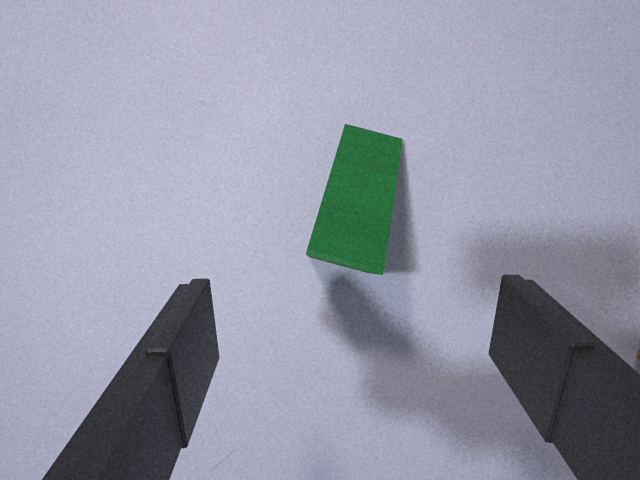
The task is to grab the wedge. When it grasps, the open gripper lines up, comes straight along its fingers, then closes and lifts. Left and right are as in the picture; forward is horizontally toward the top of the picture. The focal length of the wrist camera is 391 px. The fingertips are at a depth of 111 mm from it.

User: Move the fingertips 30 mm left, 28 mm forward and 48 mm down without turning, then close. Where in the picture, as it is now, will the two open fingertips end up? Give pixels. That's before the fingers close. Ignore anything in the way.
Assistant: (174, 235) and (367, 232)

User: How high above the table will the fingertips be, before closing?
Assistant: 34 mm

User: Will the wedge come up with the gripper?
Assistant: No.

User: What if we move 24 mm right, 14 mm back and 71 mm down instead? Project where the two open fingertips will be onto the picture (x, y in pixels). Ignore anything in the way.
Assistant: (306, 329) and (477, 326)
